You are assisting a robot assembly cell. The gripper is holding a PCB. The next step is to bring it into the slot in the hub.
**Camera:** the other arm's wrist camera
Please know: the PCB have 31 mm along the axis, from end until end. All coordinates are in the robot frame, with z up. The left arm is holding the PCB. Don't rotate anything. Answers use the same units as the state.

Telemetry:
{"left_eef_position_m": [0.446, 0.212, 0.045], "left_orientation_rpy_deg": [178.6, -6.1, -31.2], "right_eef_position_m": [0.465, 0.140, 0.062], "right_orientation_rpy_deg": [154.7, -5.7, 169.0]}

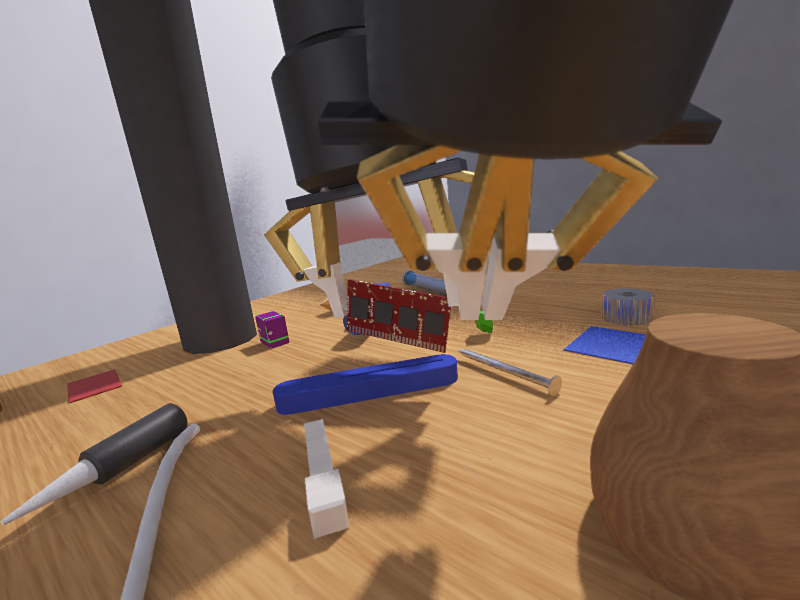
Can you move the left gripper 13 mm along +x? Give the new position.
[0.459, 0.212, 0.045]
